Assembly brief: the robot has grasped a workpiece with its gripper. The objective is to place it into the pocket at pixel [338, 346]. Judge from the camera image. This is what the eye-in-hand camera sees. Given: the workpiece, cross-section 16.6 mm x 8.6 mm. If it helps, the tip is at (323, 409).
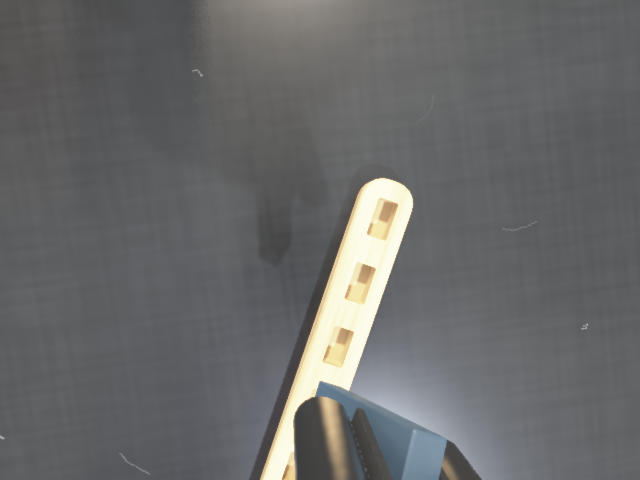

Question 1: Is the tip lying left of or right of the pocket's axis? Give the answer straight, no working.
left

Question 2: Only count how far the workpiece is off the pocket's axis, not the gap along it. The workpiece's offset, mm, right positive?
-12 mm

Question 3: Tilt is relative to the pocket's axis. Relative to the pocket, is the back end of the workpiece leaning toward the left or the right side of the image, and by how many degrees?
Toward the right side, 19 degrees

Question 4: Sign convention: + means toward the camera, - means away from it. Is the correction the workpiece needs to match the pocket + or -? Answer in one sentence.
The correction is +.

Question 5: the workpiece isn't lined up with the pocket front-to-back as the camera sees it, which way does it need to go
forward, toward the camera

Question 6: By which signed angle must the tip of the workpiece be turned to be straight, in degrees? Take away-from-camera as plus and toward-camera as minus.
-6°
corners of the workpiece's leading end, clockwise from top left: (319, 381), (340, 388), (326, 437), (305, 431)
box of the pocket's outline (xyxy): [321, 325, 354, 368]
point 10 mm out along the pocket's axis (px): (341, 354)
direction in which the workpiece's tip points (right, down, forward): [-0.35, 0.13, 0.93]
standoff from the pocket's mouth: 46 mm
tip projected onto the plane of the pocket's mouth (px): (313, 358)
